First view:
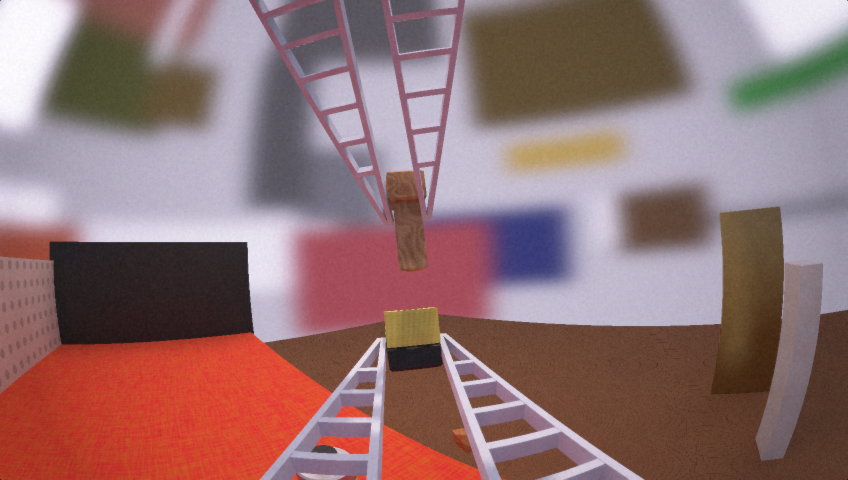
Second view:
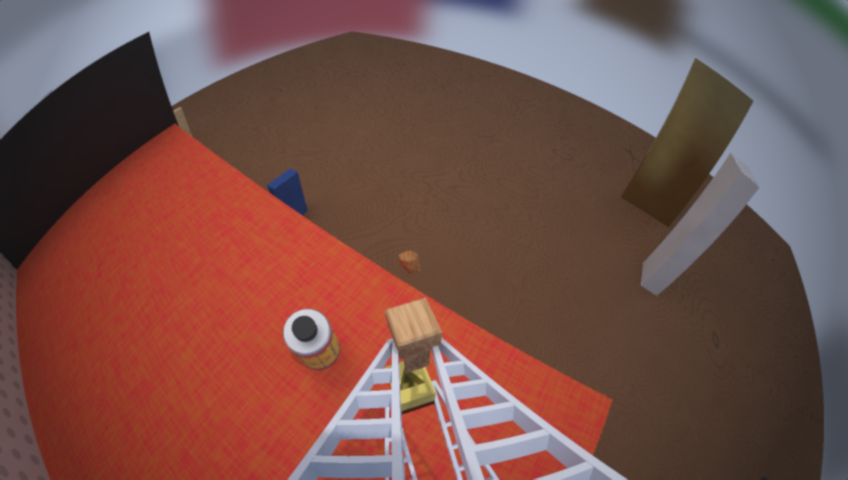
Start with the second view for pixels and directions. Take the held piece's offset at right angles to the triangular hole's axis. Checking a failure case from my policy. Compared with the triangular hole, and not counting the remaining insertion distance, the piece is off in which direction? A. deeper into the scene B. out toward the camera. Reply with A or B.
A
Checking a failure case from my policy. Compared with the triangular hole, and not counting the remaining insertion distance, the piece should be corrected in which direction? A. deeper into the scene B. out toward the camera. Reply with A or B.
B
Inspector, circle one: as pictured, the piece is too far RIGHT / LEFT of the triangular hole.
Right
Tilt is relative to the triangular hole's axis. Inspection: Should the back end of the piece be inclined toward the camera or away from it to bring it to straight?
The back end should be inclined 2° away from the camera.
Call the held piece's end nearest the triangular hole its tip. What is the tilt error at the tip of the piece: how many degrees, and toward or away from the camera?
2° away from the camera
